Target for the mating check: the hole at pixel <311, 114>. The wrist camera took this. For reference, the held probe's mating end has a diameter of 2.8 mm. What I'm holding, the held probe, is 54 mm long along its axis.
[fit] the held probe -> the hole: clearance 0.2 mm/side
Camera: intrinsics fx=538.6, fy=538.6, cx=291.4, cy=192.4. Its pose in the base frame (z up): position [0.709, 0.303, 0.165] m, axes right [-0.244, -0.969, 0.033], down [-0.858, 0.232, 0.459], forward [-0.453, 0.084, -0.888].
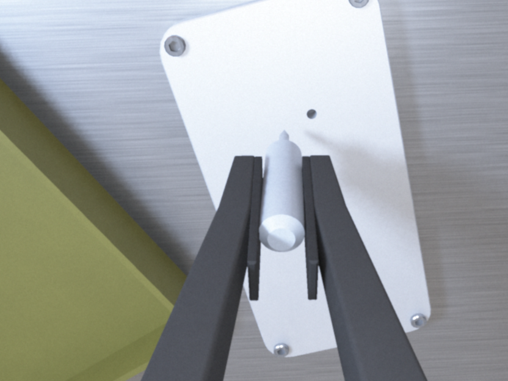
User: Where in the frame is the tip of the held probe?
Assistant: [284, 130]
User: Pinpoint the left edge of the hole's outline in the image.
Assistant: [306, 114]
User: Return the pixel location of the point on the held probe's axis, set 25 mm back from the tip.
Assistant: [283, 172]
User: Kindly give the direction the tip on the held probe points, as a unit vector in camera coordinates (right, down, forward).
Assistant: [0.00, -0.52, 0.85]
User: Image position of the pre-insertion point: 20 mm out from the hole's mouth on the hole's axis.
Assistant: [316, 138]
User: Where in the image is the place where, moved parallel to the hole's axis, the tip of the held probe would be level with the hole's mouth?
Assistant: [283, 122]
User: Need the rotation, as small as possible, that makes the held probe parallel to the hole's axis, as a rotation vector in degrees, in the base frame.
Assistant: [3, 4, 0]
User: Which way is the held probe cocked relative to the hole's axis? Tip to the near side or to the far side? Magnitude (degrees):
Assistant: 4° to the near side
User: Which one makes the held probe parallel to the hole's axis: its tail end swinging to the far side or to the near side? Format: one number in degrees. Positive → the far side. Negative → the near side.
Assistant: -4
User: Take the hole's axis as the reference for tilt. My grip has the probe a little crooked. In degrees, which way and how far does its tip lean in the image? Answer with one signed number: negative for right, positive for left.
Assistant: -2°
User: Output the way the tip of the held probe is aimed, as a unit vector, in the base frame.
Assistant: [0.06, -0.05, -1.00]
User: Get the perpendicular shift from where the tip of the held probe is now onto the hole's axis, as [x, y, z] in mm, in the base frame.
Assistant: [0.4, -8.8, 0.0]
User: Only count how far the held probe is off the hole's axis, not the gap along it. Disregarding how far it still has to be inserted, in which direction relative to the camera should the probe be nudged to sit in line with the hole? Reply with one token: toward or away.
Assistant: toward
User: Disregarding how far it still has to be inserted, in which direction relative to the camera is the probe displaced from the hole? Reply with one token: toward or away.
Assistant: away
